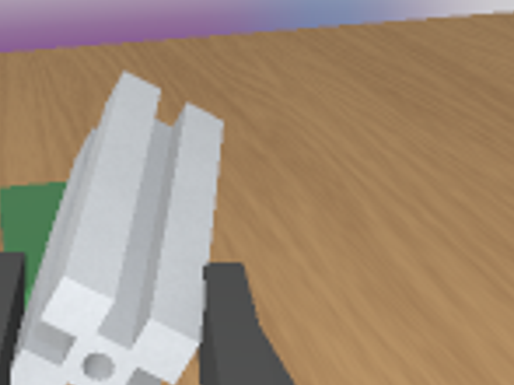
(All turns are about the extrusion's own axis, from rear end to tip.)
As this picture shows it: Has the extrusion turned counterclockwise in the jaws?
no
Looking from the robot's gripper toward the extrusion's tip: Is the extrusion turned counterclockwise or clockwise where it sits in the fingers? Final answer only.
clockwise
